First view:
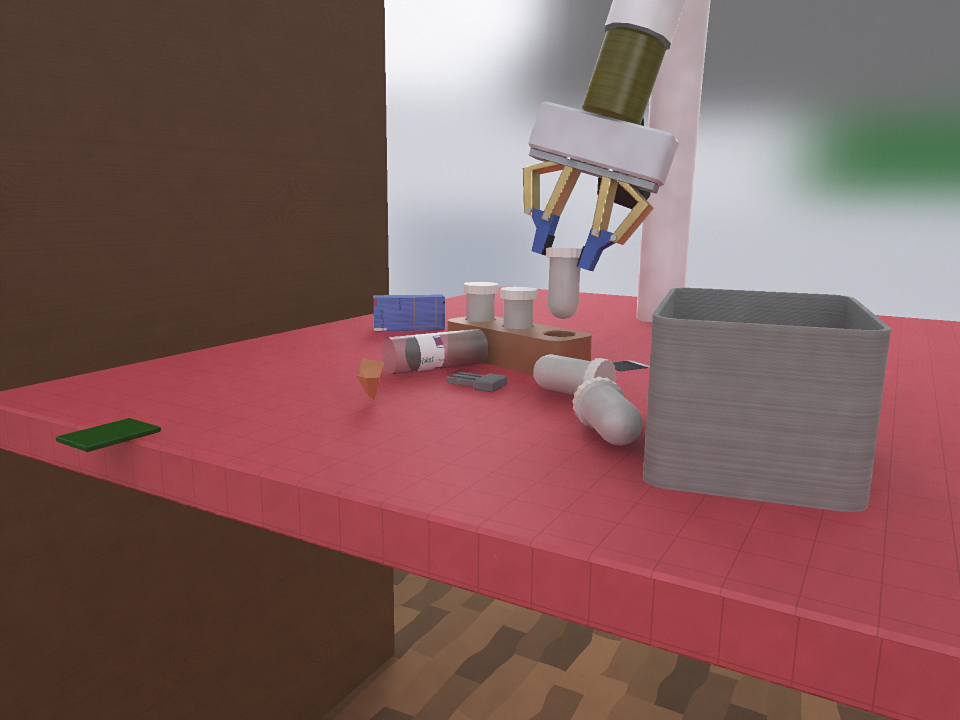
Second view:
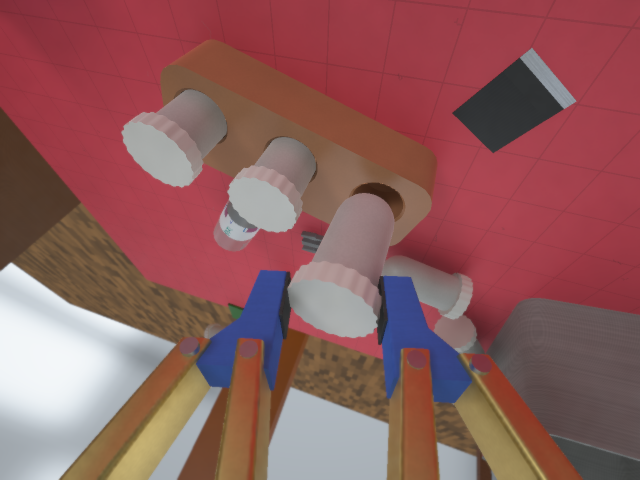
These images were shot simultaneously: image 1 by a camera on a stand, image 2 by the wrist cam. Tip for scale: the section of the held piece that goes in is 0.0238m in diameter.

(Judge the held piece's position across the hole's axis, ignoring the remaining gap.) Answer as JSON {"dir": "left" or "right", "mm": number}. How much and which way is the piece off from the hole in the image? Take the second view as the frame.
{"dir": "left", "mm": 2.2}

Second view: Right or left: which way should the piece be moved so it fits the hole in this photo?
right

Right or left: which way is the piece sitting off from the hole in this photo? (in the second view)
left

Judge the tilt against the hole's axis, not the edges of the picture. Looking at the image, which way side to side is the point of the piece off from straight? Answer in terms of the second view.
Right

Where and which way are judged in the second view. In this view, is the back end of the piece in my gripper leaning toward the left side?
Yes

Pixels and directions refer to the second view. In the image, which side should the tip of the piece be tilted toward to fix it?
Left

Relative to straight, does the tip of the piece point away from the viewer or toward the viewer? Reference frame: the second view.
away

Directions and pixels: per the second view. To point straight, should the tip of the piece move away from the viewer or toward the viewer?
toward

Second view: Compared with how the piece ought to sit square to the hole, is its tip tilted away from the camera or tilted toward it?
Away from the camera

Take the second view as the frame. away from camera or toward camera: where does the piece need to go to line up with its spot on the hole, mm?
away from camera, 8.7 mm
